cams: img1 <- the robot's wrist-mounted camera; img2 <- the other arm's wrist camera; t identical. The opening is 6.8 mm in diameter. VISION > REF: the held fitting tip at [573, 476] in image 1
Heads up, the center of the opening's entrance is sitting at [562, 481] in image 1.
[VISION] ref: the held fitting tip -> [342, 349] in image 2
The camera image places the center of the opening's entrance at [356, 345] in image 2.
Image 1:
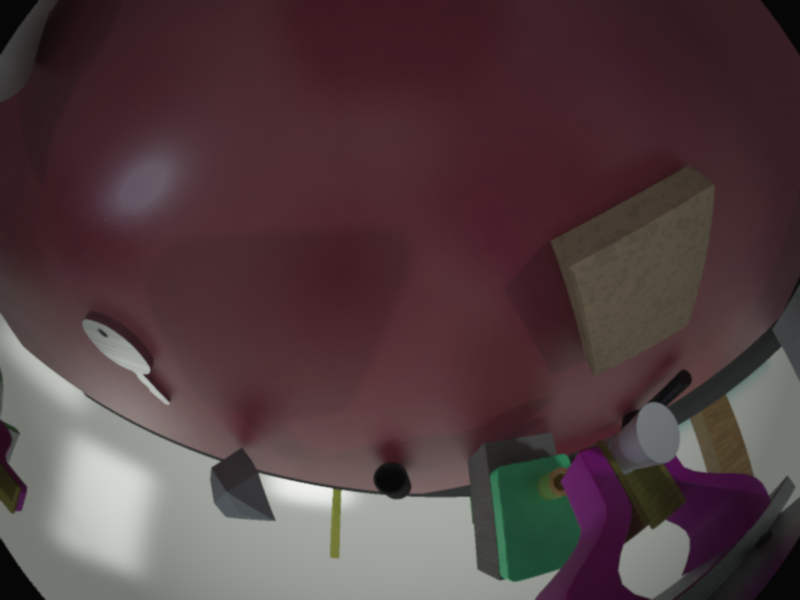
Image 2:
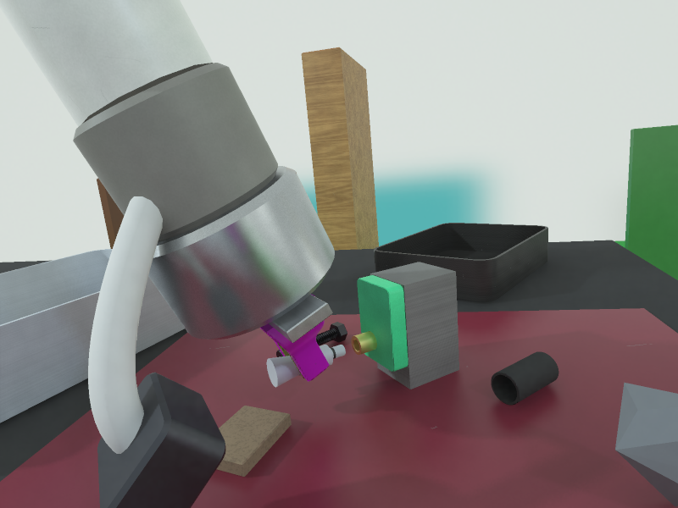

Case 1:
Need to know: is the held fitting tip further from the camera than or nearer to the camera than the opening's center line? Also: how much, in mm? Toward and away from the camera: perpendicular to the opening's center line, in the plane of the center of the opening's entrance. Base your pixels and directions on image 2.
0.0 mm
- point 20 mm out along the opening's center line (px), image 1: [591, 468]
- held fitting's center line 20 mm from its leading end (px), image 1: [607, 461]
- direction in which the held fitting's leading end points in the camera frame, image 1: [0.00, 0.70, 0.71]
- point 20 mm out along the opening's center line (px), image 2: [325, 355]
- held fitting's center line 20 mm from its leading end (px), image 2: [310, 360]
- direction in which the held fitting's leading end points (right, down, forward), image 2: [0.87, -0.18, 0.46]
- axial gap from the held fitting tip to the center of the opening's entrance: 8.7 mm
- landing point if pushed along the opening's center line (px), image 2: [356, 345]
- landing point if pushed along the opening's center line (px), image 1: [562, 481]
